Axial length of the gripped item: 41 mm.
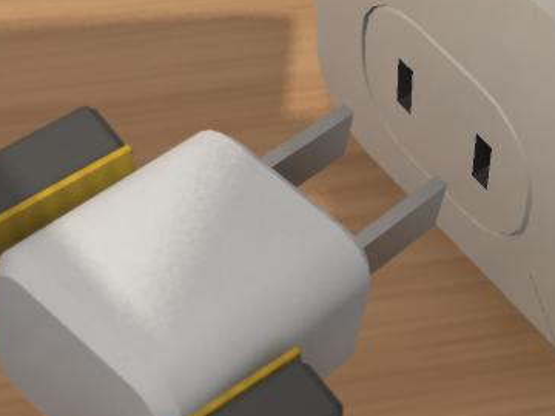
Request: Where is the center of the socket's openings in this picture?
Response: [442, 123]
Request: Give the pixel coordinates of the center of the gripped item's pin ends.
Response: [391, 163]
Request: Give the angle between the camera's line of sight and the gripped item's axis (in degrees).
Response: 53
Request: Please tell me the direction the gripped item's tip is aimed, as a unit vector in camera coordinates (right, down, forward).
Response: [0.62, -0.45, 0.65]
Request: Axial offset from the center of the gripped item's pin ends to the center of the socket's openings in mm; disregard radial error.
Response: 7.2 mm
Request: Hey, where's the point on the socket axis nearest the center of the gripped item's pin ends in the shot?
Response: [388, 156]
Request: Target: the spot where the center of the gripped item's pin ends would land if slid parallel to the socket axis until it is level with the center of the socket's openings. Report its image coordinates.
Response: [445, 130]
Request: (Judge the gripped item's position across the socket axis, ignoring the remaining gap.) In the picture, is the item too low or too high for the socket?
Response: It's too low in the picture.
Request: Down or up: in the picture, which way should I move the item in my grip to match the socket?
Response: up
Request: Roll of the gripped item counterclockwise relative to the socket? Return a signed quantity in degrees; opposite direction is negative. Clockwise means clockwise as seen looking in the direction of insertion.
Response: -2
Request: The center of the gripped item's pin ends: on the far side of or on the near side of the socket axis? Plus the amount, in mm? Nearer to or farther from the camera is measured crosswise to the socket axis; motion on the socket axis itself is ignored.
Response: 0.2 mm to the far side
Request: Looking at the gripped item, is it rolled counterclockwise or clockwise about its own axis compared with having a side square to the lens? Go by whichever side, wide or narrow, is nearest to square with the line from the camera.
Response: Counterclockwise
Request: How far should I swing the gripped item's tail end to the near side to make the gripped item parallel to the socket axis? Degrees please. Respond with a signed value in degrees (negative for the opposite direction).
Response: -14
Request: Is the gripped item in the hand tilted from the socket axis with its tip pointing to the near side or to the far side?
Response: Far side
